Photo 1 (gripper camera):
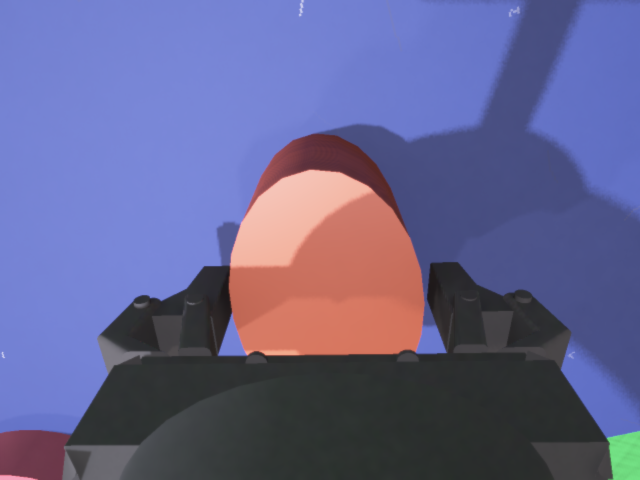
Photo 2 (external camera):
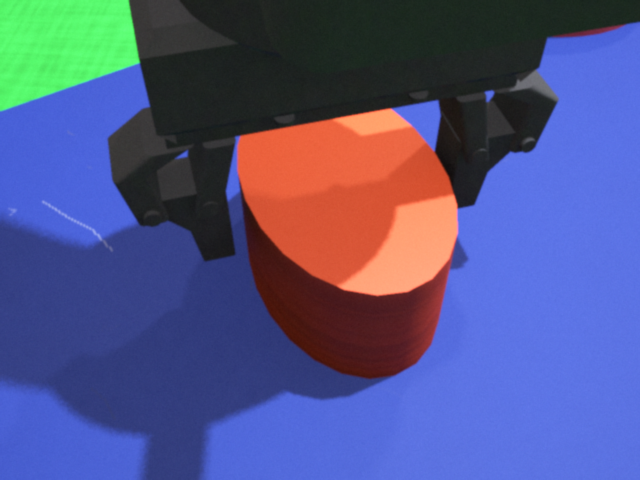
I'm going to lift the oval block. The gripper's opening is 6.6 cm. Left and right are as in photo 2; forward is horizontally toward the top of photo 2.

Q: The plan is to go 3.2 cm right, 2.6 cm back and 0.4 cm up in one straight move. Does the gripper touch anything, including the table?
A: Yes
